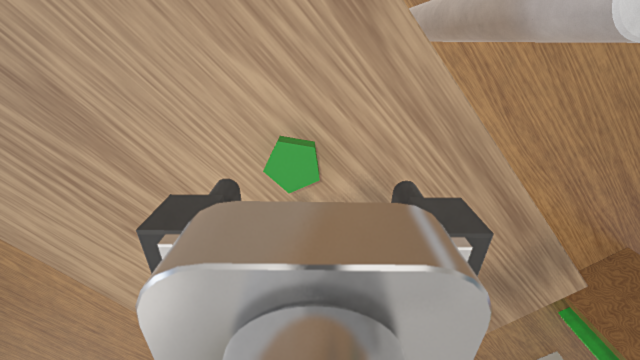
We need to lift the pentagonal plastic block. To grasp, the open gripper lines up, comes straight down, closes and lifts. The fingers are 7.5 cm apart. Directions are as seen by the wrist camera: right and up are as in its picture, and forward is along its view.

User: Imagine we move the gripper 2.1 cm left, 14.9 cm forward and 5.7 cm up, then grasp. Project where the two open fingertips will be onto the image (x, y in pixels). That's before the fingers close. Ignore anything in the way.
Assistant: (262, 133) and (333, 134)

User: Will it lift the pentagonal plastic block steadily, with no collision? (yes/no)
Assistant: no
